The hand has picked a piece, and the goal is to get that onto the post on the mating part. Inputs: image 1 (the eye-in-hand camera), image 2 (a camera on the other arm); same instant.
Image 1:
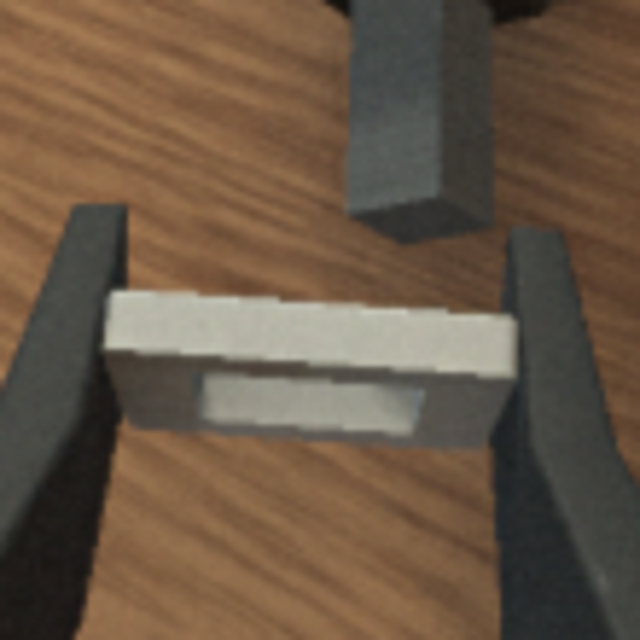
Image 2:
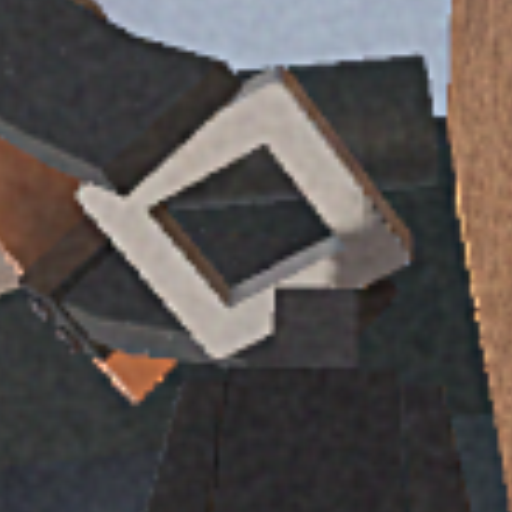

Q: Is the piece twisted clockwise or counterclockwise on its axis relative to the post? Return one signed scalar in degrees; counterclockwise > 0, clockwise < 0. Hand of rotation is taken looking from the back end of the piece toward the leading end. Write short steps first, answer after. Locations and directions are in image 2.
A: Across its leading end, its midline runs from (146, 281) to (350, 173)
Matched to the post, that would run from (122, 223) to (369, 233)
So it's rolled about 35° clockwise
=> -35
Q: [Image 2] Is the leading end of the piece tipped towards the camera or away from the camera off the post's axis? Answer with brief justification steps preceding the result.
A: Leading end at (246, 228)
10 mm back along its center line: (252, 184)
If it were straight, that would be at (250, 188)
The difference has a component of 4.4 px towards the camera
At about 6.95 px/mm, that's 4.4 / 6.95 = 0.6 mm
Its back end leans asin(0.6 / 10) = 3° that way, so its leading end points away from the camera
=> away
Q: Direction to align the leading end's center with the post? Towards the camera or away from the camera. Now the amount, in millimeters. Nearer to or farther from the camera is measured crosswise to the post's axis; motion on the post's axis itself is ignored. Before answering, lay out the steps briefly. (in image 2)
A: Image 2: leading end at (246, 228), post at (314, 320)
Image 1: leading end at (311, 349), post at (420, 221)
Let g be the gap along the axis, d the offset away from image 2's camera, and s the offset to the right in image 2
s ≈ -8.8 mm
In image 2 it looks 10.8 mm out along the axis: 0.55 g - 0.83 d - 0.04 s = 10.8
In image 1 it looks 10.0 mm out along the axis: 0.94 g - 0.18 d + 0.28 s = 10.0
Solving: g = 12.4 mm, d = -4.4 mm
=> 4.4 mm away
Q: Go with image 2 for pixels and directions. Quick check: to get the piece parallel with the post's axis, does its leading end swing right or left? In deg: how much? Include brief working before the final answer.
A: Leading end at (246, 228)
10 mm back along its center line: (252, 184)
If it were straight, that would be at (250, 188)
The difference has a component of 1.8 px right
At about 7.95 px/mm, that's 1.8 / 7.95 = 0.2 mm
Its back end leans asin(0.2 / 10) = 1° that way, so its leading end points left
=> 1° right
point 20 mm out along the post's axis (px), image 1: (417, 465)
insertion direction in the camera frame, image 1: [0.01, -0.86, 0.52]
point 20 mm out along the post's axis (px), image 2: (317, 232)
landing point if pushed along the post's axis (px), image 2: (240, 283)
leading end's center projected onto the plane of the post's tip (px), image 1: (317, 199)
